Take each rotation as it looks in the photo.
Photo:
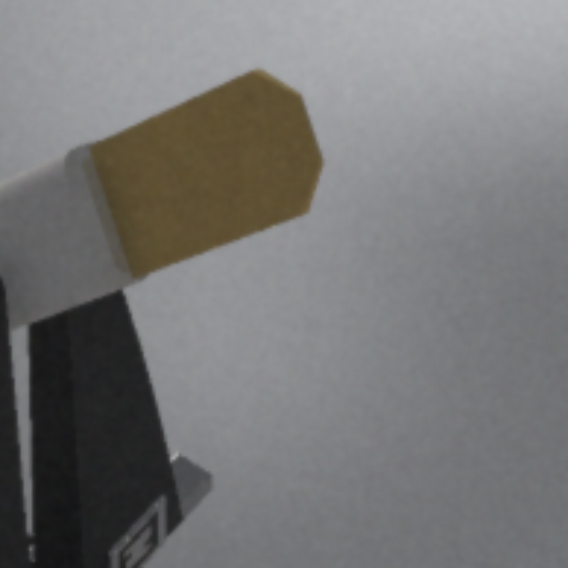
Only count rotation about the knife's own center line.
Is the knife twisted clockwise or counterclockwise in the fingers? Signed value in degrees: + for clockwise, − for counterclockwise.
25
